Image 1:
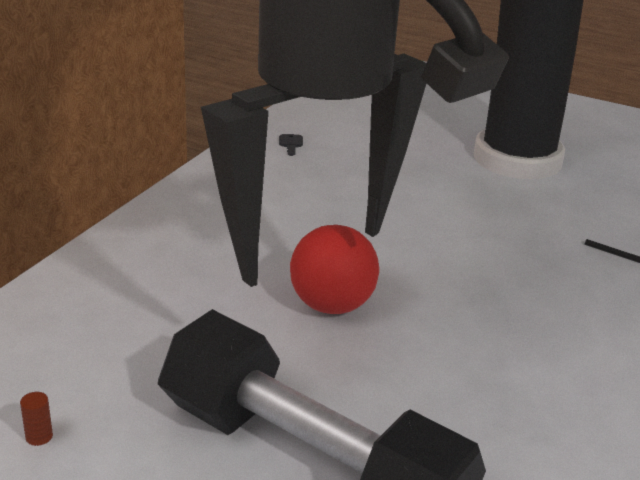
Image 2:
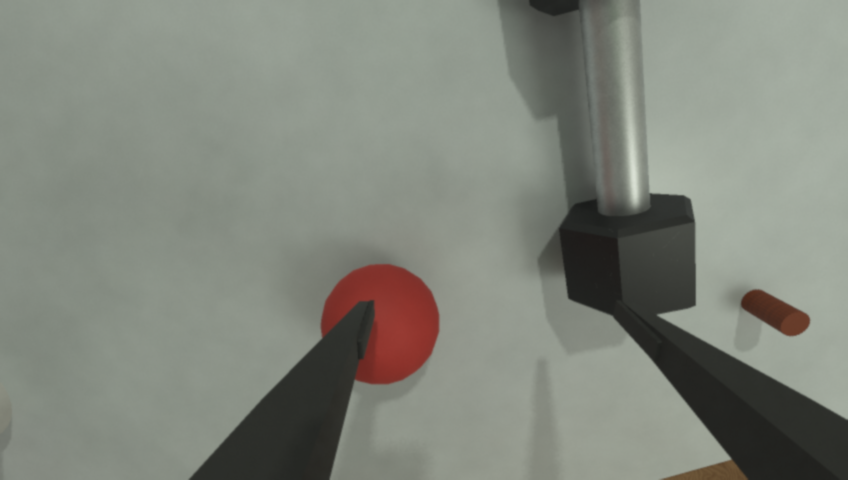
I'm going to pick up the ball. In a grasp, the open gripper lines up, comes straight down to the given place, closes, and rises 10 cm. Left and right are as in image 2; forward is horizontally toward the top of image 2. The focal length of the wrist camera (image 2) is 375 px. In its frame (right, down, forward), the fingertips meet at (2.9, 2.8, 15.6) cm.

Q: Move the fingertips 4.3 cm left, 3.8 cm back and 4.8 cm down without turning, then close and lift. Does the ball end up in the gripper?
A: Yes.

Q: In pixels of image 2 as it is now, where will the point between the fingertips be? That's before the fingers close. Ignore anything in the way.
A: (400, 325)

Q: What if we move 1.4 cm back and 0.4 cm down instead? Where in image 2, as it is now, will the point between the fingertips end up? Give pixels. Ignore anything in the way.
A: (490, 332)

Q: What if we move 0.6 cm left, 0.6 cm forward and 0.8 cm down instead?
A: (477, 286)

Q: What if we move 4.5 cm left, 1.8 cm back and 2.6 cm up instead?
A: (379, 388)

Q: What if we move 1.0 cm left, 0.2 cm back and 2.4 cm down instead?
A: (464, 286)

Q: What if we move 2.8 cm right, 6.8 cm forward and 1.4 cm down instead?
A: (568, 137)

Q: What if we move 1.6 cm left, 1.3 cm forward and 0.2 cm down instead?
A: (456, 278)

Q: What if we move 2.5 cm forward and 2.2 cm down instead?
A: (489, 234)

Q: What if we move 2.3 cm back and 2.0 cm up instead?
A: (499, 388)
